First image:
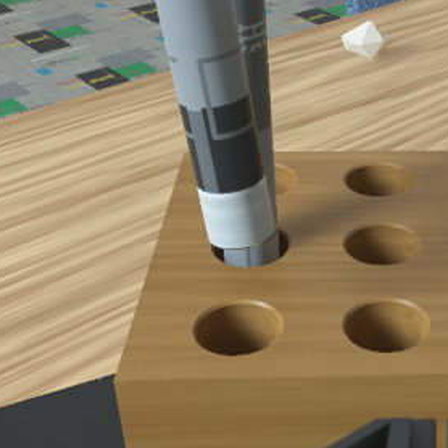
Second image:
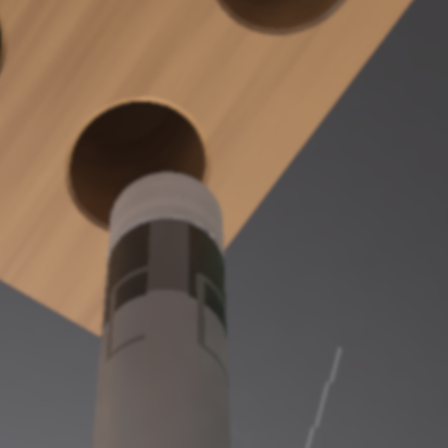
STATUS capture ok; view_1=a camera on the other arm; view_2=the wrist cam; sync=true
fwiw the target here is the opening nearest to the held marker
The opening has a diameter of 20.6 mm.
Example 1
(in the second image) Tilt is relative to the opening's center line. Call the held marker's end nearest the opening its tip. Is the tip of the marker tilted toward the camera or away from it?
toward
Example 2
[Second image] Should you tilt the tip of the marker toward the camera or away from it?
away
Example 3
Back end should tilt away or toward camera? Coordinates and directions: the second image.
toward
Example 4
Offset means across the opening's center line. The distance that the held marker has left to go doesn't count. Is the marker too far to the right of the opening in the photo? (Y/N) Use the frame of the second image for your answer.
Y
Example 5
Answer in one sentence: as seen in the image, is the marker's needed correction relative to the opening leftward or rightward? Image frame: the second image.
Its needed correction is leftward.
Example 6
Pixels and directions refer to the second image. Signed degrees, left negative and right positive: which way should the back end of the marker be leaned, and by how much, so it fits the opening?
+7°
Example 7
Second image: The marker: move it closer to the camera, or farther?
Farther
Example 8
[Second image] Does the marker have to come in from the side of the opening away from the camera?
No
